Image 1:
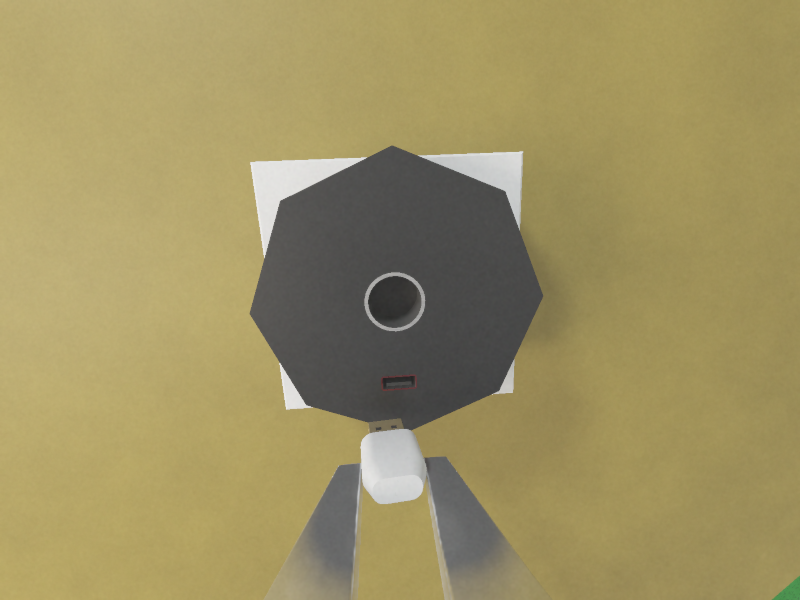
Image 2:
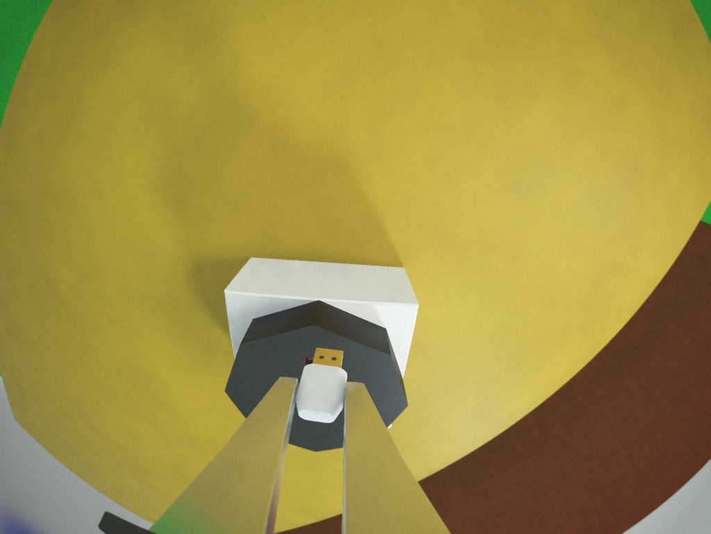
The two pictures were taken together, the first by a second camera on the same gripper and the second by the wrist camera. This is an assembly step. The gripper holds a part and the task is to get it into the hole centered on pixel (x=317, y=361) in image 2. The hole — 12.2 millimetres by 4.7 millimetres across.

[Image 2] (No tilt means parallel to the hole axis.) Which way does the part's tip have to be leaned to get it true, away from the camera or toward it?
Away
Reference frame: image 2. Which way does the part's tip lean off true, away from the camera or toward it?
Toward
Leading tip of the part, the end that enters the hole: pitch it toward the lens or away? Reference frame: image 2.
Away
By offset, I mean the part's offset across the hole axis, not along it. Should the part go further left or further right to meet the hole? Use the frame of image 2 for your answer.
left
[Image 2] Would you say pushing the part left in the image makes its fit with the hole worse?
No
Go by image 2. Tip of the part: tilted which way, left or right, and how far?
4° to the right
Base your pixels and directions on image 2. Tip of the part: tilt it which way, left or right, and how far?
4° to the left
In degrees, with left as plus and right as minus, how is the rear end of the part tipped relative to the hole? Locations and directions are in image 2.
+4°
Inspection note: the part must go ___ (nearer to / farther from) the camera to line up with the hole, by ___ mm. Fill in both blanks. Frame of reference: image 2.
Farther from, 13.1 mm
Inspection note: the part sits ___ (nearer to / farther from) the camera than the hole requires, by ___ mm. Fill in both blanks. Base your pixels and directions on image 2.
Nearer to, 13.1 mm
